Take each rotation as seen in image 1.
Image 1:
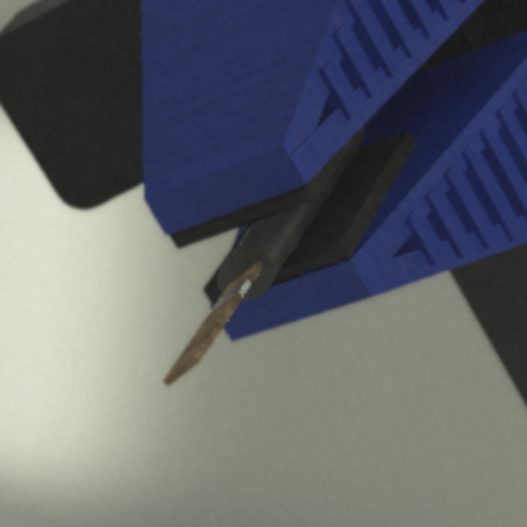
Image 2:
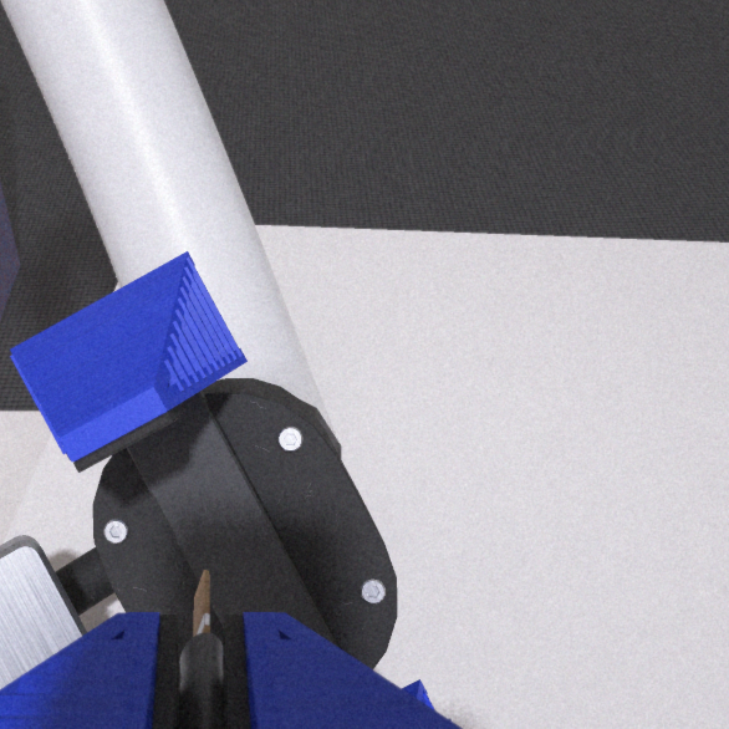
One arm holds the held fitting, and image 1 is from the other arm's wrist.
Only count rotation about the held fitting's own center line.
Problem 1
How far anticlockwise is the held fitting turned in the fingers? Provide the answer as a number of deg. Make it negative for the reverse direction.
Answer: 17
